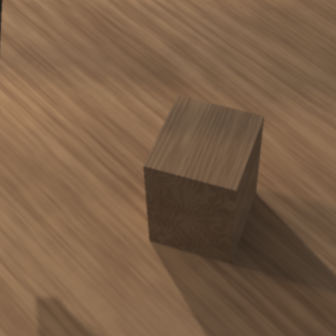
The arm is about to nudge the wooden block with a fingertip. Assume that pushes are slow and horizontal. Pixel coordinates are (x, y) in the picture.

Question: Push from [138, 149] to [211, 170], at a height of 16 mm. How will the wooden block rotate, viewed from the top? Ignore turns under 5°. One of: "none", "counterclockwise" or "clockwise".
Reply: clockwise
